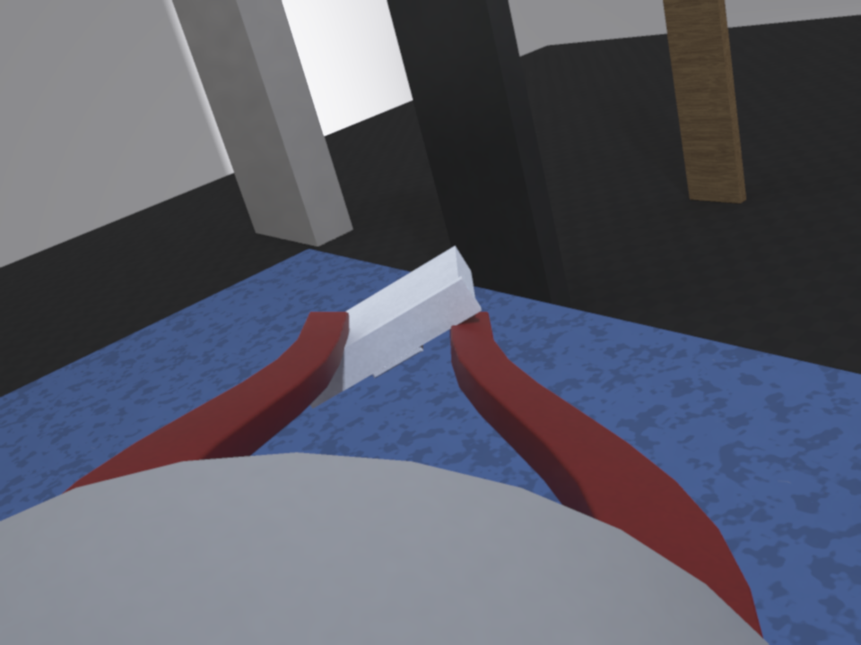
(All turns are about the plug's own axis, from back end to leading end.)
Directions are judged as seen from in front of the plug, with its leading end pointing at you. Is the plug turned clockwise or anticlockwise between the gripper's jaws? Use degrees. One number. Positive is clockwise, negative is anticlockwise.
32
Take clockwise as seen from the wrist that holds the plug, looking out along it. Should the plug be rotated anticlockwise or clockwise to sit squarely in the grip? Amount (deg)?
32° clockwise
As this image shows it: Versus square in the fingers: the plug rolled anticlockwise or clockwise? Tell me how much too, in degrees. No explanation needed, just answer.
32° anticlockwise
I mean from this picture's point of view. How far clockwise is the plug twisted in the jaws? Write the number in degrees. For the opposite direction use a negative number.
-32
